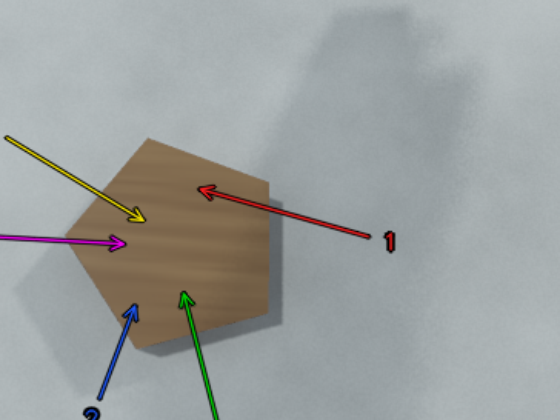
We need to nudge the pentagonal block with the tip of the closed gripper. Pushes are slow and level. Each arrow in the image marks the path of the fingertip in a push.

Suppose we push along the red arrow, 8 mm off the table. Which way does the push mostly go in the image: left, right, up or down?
left

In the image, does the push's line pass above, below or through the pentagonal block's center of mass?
Above it

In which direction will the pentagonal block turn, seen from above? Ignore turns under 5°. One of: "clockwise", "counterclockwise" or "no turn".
counterclockwise
